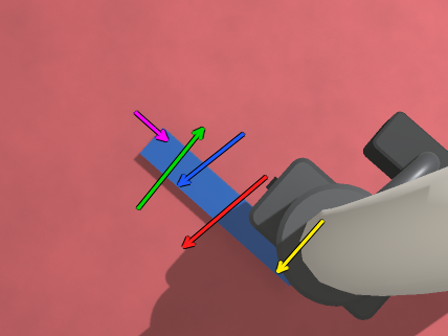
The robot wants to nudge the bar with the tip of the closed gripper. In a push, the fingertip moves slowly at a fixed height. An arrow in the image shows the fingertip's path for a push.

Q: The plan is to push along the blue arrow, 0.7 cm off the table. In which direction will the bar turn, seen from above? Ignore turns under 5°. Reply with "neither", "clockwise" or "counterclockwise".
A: counterclockwise
